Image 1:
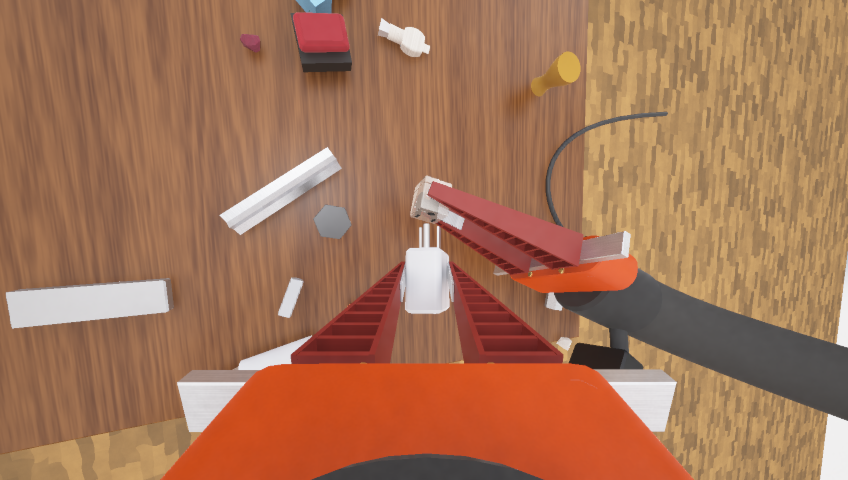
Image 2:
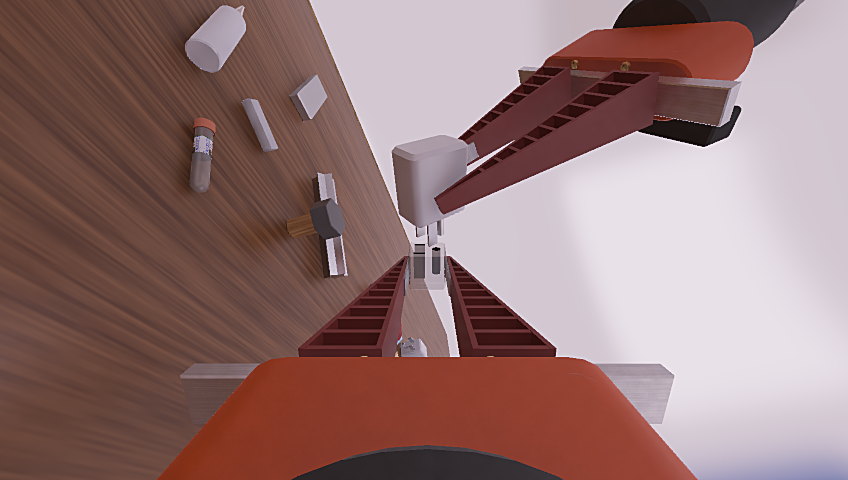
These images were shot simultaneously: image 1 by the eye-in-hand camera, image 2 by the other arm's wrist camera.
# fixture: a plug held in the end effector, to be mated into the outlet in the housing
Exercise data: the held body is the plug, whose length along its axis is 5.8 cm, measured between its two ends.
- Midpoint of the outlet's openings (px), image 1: (428, 216)
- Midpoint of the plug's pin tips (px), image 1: (428, 225)
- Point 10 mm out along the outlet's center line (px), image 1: (425, 229)
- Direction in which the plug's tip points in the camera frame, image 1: [0.00, -0.99, 0.15]
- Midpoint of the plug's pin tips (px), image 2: (433, 237)
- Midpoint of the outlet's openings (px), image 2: (427, 249)
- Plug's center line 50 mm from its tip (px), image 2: (430, 159)
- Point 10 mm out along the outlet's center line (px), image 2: (427, 234)
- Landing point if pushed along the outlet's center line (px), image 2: (433, 249)
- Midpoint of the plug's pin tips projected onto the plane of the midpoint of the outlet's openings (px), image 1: (430, 215)

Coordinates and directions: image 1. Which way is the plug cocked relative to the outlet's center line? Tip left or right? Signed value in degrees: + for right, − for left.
-9

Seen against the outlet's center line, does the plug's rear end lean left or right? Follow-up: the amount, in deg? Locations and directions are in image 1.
Right, 9°

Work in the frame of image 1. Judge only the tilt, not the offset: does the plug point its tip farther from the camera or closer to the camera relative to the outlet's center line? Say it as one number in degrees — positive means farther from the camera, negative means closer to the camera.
-6

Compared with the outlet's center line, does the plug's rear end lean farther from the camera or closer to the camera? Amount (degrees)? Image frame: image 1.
Farther, 6°

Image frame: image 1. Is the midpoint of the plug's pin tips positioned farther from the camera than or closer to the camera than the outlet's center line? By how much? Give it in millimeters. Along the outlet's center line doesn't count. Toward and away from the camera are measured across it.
Closer, 4 mm

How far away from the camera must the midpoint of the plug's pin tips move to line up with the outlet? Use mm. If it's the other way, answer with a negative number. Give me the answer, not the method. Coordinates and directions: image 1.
4

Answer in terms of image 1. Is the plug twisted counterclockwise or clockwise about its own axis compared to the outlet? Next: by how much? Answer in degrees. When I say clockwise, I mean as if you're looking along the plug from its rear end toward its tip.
Counterclockwise, 35°

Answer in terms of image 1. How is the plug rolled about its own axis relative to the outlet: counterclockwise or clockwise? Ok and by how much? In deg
Counterclockwise, 35°
